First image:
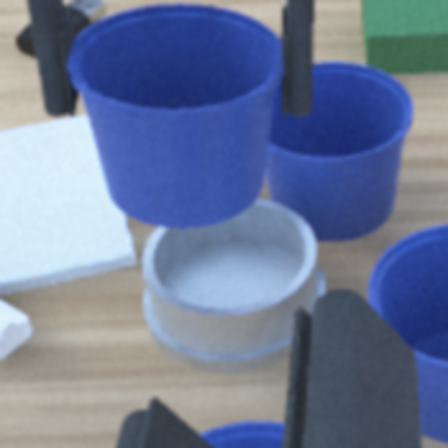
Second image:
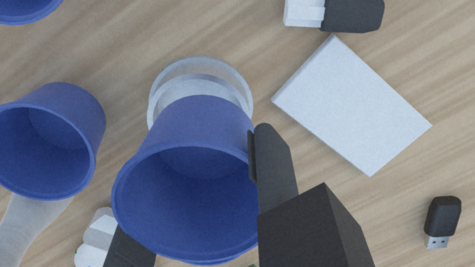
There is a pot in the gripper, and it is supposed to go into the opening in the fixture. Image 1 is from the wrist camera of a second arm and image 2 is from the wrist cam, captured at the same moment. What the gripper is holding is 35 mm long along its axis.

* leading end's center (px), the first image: [185, 179]
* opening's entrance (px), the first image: [229, 252]
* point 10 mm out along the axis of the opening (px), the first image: [226, 224]
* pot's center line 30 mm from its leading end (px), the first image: [178, 71]
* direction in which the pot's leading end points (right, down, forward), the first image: [-0.06, 0.76, 0.65]
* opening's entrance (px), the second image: [199, 122]
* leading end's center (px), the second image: [204, 140]
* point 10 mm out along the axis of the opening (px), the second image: [197, 133]
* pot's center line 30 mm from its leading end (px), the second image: [196, 199]
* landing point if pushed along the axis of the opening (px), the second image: [208, 106]
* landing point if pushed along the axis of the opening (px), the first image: [199, 263]

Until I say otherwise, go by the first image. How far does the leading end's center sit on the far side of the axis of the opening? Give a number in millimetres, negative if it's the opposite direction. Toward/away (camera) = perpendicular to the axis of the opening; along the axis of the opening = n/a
-2.5

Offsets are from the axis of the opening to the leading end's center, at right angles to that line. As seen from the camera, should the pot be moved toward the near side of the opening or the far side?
far

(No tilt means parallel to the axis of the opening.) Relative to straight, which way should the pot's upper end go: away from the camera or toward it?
Its upper end should go toward the camera.

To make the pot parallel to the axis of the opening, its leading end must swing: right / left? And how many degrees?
right, 4.3 degrees

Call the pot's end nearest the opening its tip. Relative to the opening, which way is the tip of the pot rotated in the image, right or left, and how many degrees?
Left, 4.3 degrees
